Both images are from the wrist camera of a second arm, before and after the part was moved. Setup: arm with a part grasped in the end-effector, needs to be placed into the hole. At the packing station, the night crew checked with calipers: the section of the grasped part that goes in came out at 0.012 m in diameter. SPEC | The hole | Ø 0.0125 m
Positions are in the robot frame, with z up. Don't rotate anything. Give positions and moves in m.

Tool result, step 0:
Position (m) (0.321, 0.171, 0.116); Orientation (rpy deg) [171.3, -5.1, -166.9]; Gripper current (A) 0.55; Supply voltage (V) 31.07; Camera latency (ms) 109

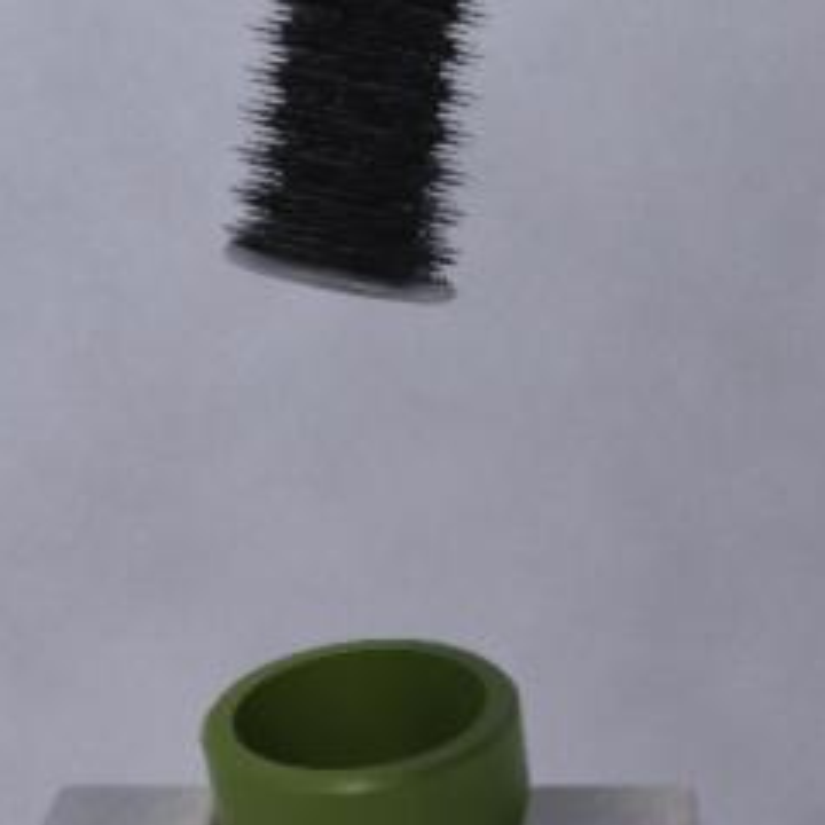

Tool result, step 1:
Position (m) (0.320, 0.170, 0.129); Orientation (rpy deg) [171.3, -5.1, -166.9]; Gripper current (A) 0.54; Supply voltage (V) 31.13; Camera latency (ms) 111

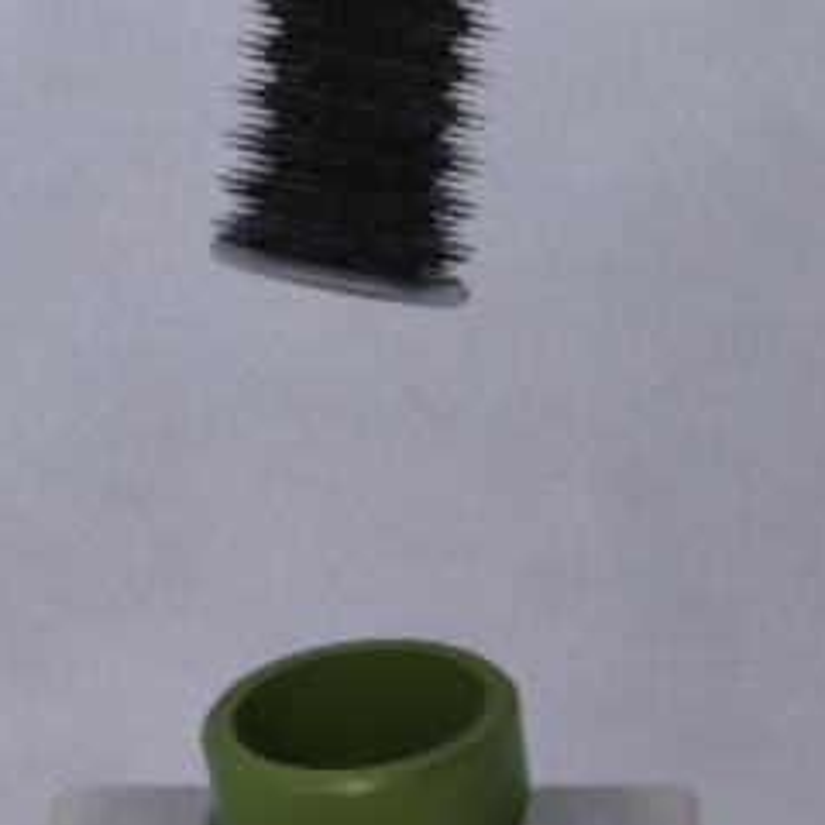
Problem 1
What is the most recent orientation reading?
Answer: [171.3, -5.1, -166.9]

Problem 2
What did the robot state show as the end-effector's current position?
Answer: (0.320, 0.170, 0.129)

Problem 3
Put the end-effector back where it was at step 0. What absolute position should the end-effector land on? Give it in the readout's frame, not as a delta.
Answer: (0.321, 0.171, 0.116)
